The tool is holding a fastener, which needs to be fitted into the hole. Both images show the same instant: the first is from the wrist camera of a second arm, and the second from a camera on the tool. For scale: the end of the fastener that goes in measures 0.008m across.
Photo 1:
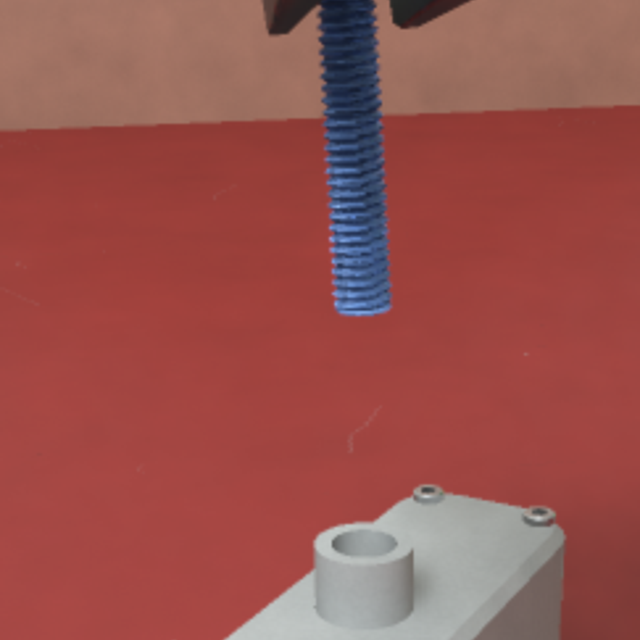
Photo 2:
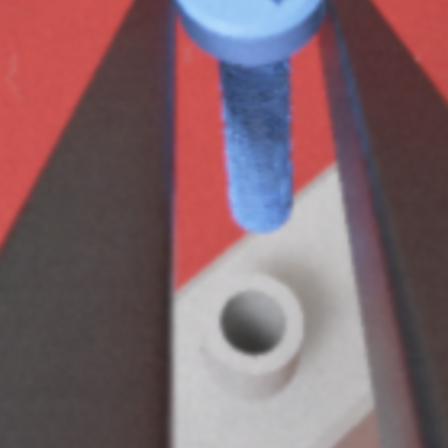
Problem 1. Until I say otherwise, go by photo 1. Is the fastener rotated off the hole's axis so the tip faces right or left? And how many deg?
3° right
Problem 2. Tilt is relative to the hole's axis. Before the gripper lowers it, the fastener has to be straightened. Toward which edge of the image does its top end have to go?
Right
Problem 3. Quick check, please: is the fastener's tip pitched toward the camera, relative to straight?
No
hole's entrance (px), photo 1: (364, 543)
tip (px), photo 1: (363, 308)
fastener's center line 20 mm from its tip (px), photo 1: (355, 160)
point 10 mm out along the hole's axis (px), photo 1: (363, 479)
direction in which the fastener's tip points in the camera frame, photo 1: [0.06, 0.91, 0.42]
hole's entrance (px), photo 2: (253, 322)
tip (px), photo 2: (262, 205)
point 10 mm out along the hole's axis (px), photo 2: (255, 292)
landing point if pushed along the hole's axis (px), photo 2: (254, 319)
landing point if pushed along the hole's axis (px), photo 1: (364, 542)
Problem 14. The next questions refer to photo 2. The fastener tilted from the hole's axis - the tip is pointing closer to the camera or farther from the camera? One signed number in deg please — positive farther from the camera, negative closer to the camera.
+1
